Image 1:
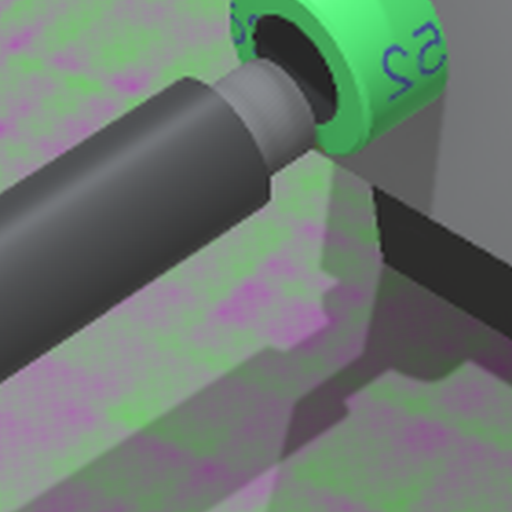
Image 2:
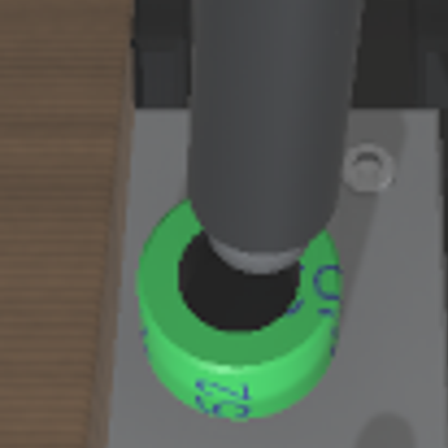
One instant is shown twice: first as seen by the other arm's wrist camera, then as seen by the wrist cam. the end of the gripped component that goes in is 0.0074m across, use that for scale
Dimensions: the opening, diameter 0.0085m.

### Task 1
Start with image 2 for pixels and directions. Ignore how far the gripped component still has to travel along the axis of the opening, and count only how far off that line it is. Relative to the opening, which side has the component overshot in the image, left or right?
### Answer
Right
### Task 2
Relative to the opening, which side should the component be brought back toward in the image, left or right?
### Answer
Left
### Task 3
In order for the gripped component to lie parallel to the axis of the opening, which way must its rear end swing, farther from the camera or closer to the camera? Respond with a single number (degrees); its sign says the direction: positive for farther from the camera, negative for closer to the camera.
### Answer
-3
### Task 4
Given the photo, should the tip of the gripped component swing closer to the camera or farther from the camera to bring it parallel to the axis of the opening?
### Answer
farther
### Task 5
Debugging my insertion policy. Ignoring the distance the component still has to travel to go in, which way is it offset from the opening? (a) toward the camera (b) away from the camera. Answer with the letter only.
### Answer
b
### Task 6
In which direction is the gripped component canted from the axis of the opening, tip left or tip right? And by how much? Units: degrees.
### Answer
3 deg left
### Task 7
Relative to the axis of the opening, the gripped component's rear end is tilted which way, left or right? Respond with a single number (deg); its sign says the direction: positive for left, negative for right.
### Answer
-3
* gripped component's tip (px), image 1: (283, 102)
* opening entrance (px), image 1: (295, 69)
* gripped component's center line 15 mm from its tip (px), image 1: (112, 214)
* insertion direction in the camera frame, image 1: [0.68, -0.53, 0.51]
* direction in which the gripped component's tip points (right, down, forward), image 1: [0.71, -0.55, 0.44]
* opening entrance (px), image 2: (239, 274)
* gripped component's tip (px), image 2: (259, 227)
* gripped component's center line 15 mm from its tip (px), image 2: (269, 110)
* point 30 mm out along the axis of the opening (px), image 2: (230, 53)
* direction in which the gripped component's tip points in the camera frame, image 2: [-0.05, 0.69, 0.72]
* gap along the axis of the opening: 0 mm
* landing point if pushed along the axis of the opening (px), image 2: (259, 229)
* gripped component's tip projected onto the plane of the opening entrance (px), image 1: (288, 99)
